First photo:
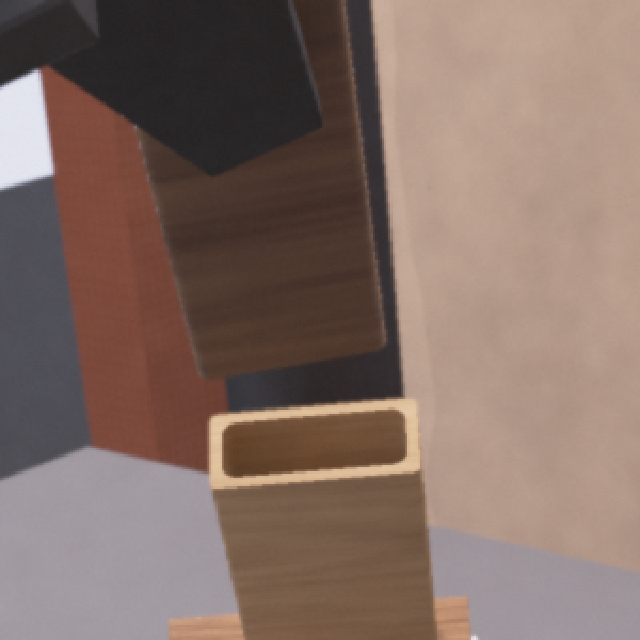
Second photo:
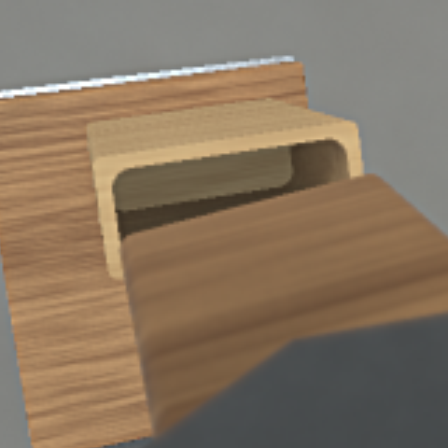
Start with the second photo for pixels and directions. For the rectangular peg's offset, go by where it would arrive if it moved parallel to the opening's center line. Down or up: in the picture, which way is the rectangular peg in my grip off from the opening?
down
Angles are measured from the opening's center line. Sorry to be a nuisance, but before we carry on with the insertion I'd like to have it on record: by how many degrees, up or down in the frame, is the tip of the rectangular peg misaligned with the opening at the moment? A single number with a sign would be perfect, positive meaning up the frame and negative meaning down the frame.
+7.0°
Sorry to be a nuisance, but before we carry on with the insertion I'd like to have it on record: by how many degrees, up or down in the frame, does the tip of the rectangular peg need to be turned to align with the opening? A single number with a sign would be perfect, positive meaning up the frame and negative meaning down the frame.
-7.0°
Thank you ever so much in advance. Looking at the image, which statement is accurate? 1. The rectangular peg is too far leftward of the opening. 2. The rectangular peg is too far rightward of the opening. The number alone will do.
1
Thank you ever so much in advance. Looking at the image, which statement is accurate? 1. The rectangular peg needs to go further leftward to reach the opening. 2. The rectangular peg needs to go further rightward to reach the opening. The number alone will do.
2
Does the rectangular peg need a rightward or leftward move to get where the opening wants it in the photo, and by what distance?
Rightward, 0.9 mm
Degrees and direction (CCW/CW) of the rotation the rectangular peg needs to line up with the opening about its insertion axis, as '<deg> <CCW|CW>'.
5.5 CW
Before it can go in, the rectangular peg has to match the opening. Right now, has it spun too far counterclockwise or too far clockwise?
counterclockwise
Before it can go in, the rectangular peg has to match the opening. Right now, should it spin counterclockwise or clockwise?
clockwise
